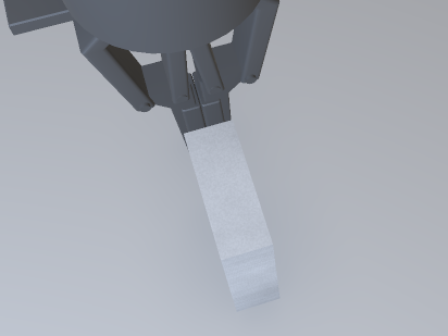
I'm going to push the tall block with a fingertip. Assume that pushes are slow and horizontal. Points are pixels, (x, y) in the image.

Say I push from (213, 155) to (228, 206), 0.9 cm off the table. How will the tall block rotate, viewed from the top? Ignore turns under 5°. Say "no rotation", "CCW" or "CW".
no rotation
